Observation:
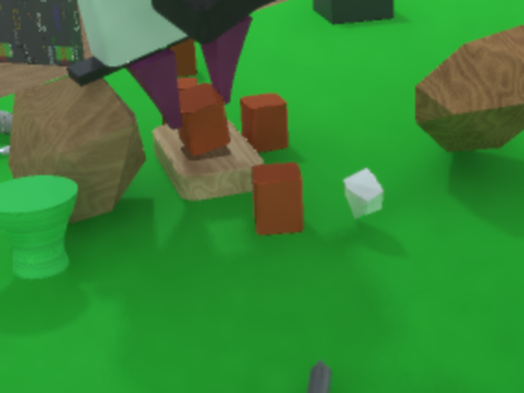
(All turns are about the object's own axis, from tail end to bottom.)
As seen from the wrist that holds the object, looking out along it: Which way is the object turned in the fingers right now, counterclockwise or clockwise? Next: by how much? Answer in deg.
clockwise, 11 degrees

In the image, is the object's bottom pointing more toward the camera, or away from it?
away

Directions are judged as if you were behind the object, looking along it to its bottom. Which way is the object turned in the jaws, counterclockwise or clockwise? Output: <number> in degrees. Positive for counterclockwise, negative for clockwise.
-11

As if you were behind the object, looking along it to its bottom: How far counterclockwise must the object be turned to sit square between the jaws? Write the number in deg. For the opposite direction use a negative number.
11
